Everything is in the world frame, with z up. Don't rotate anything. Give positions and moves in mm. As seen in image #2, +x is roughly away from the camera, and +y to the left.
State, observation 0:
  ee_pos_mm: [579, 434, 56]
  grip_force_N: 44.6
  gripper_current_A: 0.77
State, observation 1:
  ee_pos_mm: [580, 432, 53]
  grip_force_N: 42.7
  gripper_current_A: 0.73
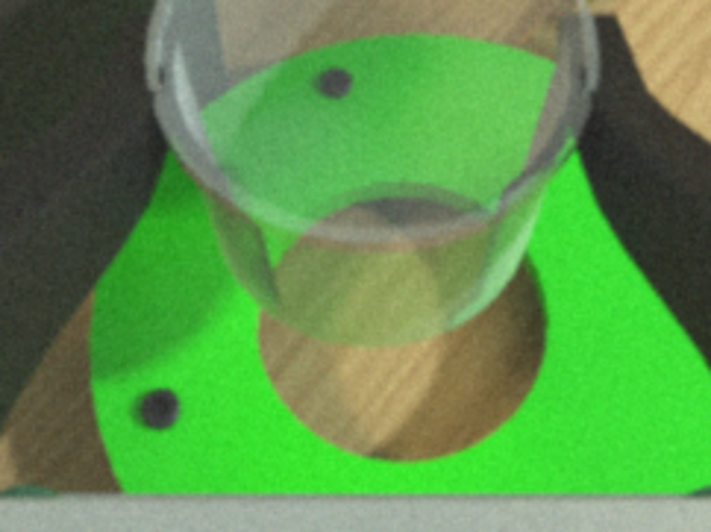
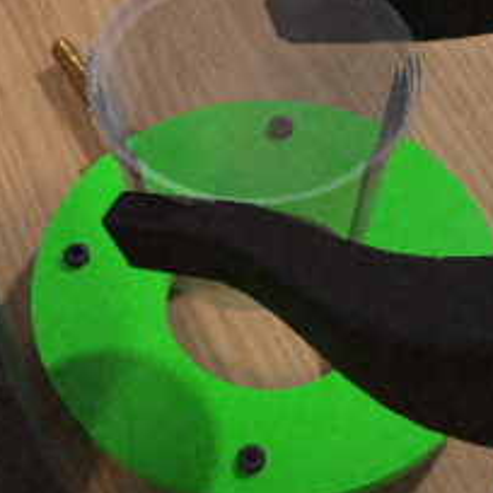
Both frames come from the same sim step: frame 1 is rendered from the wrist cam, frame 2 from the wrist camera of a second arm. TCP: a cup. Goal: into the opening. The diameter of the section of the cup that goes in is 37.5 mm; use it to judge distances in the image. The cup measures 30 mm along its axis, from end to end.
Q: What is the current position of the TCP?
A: [580, 432, 53]

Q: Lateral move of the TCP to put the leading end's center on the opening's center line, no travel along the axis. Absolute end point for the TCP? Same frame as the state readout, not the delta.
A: [583, 429, 53]

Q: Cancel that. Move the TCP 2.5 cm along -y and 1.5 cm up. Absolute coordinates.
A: [580, 407, 68]

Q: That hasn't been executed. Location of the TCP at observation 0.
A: [579, 434, 56]
